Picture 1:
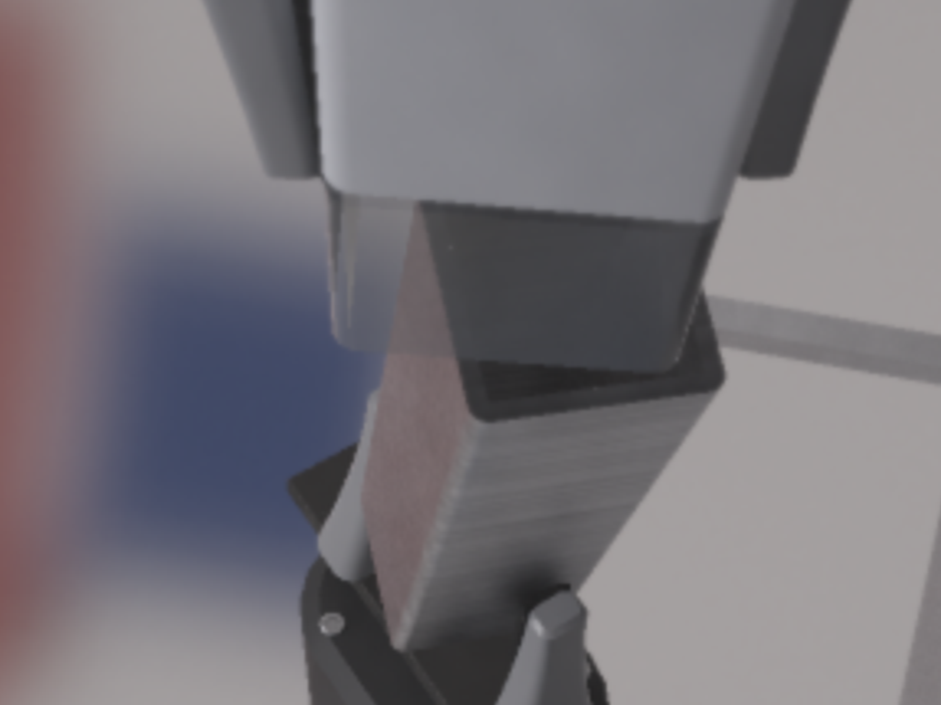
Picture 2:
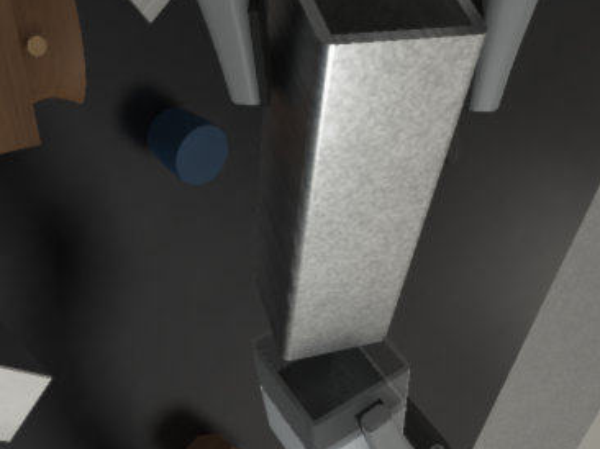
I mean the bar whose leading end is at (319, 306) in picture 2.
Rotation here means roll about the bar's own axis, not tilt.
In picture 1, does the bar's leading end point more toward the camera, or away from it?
Toward
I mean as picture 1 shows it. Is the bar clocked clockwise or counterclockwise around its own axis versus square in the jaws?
Clockwise
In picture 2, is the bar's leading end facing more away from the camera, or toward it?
Away
